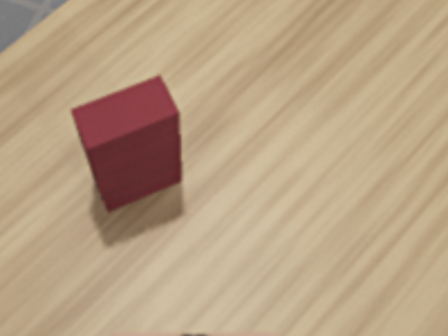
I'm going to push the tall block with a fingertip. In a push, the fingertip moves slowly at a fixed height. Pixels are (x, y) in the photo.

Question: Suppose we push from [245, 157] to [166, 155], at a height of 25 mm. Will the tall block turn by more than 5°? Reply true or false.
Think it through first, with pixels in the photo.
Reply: In the photo, it goes mostly left.
The center of mass is at [132, 149]. Projected to the push's height, it's at [133, 154].
The push's line passes through the center of mass.
Pushing left, through the center of mass, slides it with almost no turn.
Answer: false
